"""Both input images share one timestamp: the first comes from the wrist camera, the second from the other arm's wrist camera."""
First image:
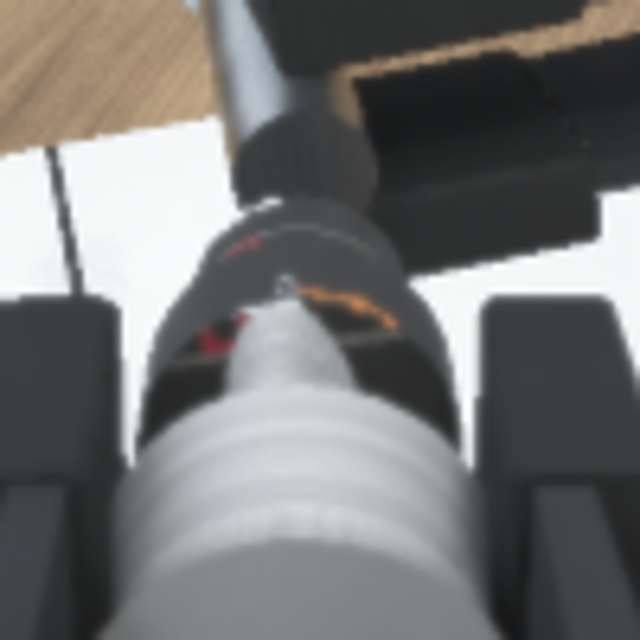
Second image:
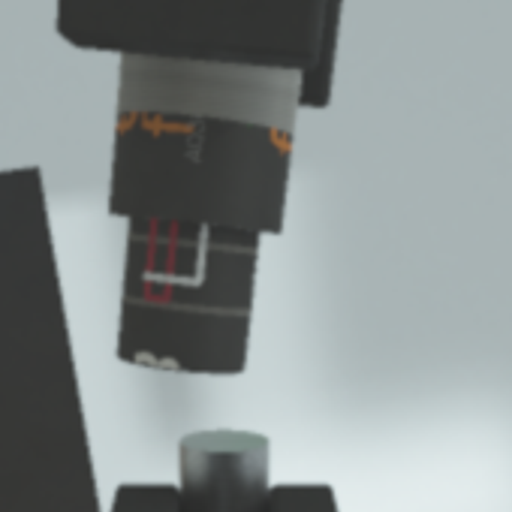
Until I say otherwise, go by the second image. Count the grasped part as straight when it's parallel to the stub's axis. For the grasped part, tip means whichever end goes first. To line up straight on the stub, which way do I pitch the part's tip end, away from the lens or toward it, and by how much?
Away from the lens, 4.6°
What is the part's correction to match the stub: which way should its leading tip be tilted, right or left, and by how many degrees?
Right, 6.5 degrees
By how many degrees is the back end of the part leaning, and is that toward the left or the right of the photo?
6.5°, toward the right.
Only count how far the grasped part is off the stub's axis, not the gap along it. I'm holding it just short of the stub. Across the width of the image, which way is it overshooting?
To the left.
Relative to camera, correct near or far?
Near
